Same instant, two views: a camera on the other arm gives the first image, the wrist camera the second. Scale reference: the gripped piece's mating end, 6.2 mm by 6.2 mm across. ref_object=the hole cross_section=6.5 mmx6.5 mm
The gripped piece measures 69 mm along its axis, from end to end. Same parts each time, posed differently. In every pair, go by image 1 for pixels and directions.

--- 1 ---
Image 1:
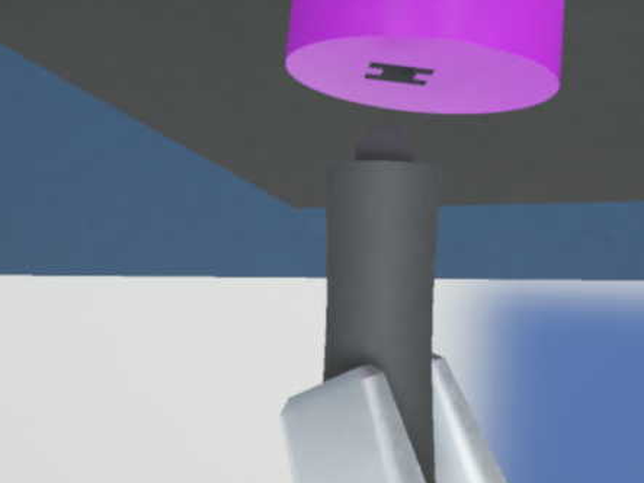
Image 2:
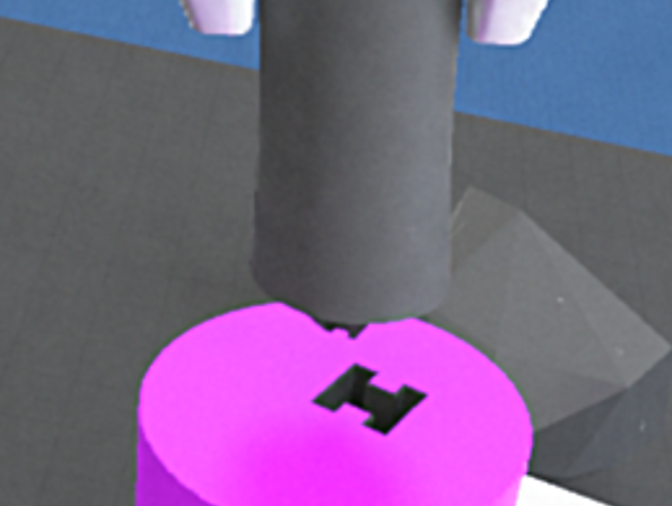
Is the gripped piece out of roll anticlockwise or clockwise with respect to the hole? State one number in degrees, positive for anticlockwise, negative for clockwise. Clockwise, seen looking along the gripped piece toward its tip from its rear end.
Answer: 6

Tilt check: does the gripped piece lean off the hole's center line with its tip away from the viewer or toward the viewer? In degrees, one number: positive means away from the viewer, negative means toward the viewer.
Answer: -3

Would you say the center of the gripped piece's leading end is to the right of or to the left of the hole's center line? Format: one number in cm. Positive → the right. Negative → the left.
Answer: -0.10

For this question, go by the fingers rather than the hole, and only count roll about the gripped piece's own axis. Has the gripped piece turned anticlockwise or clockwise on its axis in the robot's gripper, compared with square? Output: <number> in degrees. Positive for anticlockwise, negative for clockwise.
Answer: -24

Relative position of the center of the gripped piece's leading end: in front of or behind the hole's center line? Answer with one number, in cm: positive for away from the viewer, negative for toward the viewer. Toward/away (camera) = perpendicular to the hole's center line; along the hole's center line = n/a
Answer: 0.30
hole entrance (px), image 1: (398, 74)
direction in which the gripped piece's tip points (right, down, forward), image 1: [0.02, -0.99, 0.11]
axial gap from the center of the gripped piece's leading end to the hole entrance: 0.51 cm

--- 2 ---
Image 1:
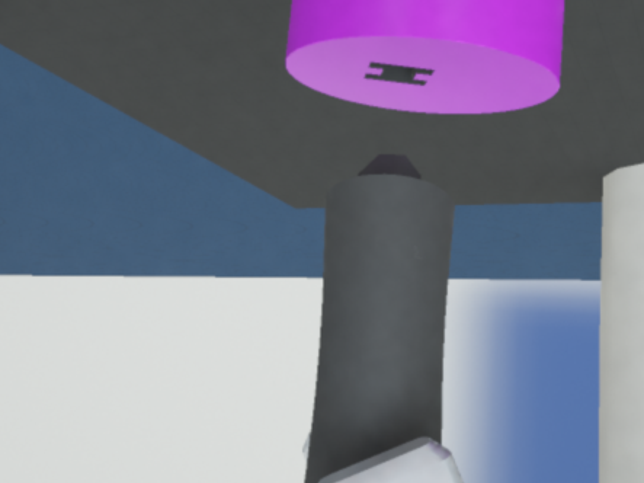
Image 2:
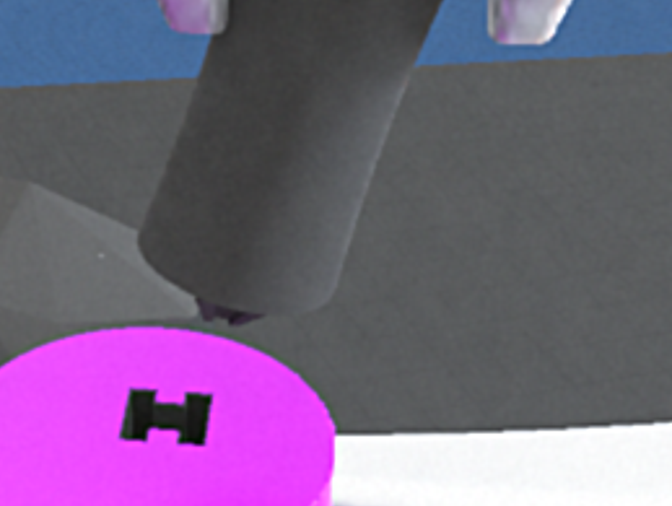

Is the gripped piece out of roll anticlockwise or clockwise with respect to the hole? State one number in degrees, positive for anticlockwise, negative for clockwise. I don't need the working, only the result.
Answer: 12

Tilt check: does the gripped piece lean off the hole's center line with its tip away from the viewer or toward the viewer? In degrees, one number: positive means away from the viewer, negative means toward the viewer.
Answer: 15

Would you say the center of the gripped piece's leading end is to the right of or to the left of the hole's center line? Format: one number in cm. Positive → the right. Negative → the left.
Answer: 0.02

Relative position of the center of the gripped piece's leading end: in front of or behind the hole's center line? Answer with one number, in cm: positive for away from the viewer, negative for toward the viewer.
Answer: -0.39
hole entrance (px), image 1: (398, 74)
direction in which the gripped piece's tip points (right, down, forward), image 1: [0.04, -0.91, 0.41]
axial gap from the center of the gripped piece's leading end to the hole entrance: 1.02 cm

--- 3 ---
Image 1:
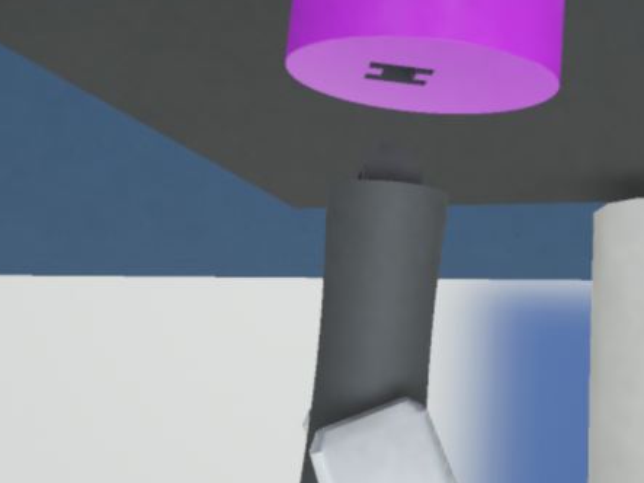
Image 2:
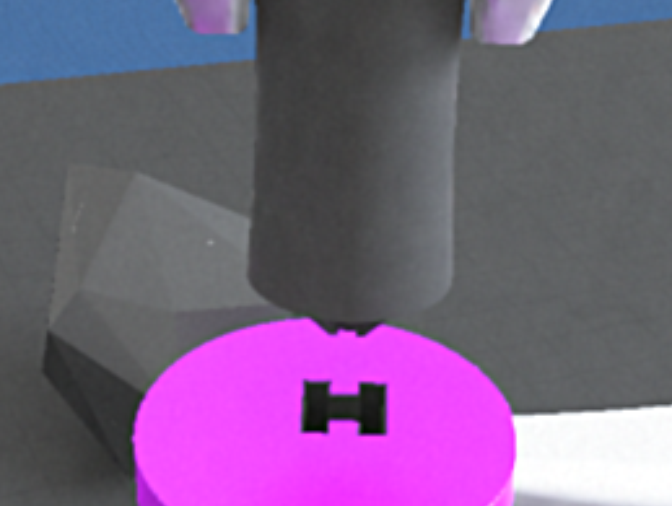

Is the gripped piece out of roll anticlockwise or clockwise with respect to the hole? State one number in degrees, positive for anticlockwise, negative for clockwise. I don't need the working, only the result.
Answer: 0

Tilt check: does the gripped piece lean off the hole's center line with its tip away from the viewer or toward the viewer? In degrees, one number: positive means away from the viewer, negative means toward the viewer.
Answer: 0

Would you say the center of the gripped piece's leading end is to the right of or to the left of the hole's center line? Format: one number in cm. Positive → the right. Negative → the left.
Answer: 0.00

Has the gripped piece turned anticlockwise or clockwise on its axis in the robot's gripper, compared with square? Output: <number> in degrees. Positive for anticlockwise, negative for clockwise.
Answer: 0

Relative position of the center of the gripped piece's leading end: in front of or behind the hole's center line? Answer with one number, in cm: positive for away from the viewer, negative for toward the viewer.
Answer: 0.00
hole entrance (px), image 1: (398, 74)
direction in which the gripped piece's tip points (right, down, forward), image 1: [0.08, -0.98, 0.17]
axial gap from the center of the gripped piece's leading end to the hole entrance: 0.80 cm

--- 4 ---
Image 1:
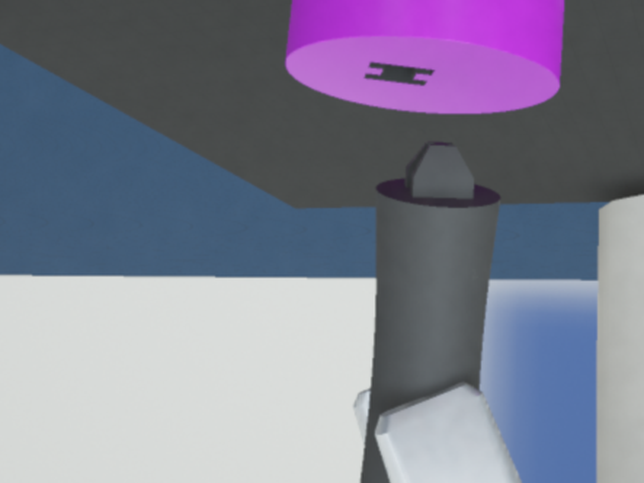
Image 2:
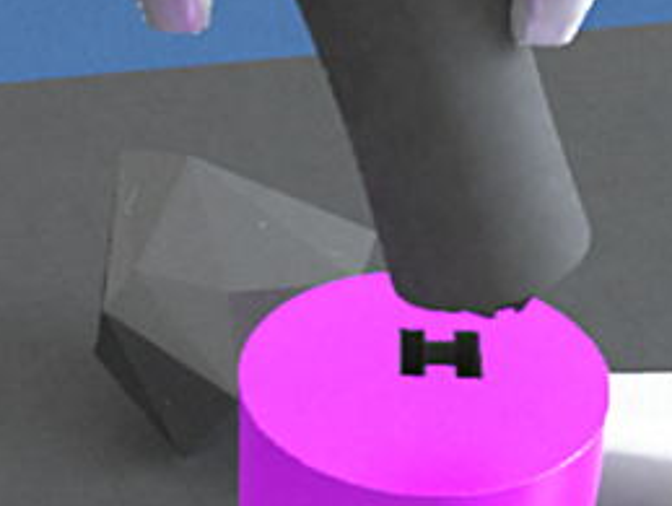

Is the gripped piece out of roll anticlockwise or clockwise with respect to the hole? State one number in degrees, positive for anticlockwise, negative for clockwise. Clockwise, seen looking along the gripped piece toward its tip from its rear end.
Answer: 0

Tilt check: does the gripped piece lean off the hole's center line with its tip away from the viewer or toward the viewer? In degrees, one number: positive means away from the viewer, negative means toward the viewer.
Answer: -19

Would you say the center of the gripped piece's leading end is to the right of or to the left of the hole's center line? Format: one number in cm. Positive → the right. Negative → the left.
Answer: 0.52

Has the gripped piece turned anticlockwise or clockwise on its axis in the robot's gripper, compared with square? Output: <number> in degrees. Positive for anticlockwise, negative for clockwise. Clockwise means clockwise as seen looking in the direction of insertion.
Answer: 1

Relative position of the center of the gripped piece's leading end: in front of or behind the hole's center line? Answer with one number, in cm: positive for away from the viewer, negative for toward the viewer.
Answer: -0.36
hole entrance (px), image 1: (398, 74)
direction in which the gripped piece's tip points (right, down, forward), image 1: [0.06, -0.98, -0.17]
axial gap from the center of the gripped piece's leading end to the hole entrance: 0.81 cm

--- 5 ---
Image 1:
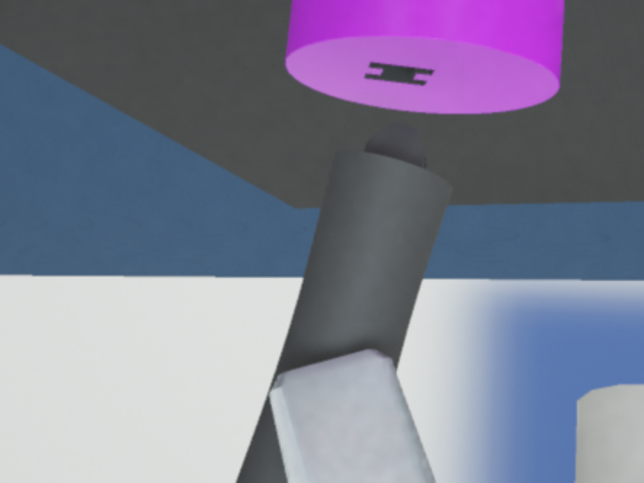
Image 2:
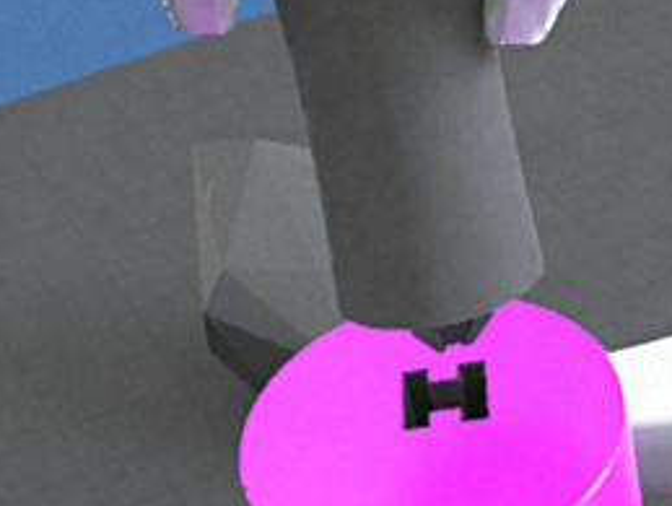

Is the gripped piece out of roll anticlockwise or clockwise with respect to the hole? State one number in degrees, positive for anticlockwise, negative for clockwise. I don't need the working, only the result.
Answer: 12

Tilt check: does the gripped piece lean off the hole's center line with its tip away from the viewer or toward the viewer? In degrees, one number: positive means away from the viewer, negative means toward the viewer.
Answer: 2

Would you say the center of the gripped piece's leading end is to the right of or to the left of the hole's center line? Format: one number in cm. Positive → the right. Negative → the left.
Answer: 0.13

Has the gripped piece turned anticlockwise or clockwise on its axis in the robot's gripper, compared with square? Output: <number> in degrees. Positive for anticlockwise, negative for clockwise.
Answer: 10

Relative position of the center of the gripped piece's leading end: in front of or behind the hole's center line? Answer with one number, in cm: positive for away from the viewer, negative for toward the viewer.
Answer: -0.15
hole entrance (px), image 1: (398, 74)
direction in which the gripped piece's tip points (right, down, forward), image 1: [0.26, -0.95, 0.19]
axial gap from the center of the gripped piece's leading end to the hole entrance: 0.63 cm
